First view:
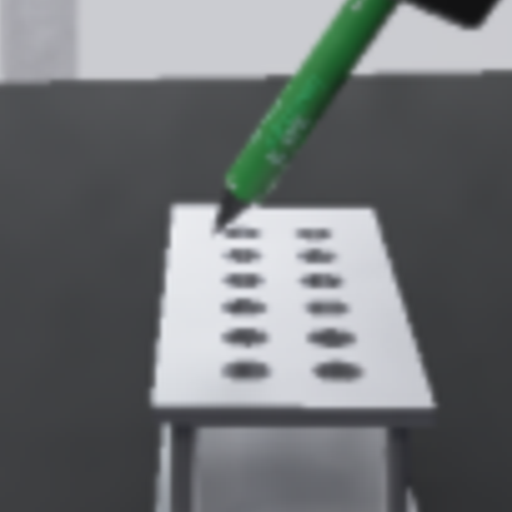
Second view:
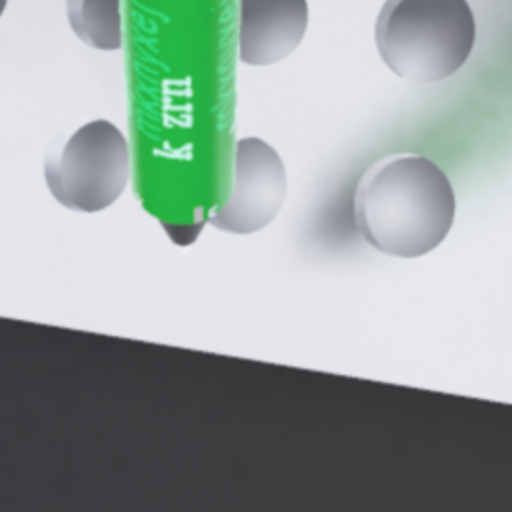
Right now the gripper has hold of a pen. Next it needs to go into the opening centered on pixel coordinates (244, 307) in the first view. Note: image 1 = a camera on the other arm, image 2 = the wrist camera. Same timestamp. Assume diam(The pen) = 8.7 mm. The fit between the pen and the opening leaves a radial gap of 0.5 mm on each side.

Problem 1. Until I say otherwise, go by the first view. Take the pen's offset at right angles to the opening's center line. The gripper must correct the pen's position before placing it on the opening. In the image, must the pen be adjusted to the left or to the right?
To the right

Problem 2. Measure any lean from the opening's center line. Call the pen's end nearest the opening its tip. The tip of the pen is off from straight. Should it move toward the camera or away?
toward

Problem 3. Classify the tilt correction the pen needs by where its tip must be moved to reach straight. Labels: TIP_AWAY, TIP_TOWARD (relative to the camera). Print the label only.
TIP_TOWARD

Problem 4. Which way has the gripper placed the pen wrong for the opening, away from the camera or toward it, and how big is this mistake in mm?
Toward the camera, 1.3 mm.

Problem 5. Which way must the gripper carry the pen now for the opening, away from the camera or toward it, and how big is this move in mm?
Away from the camera, 1.3 mm.

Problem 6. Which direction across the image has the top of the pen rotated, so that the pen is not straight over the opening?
Right

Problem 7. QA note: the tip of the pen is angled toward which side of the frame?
Left

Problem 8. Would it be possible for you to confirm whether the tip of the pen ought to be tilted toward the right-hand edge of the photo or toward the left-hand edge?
It ought to be tilted toward the right-hand edge.
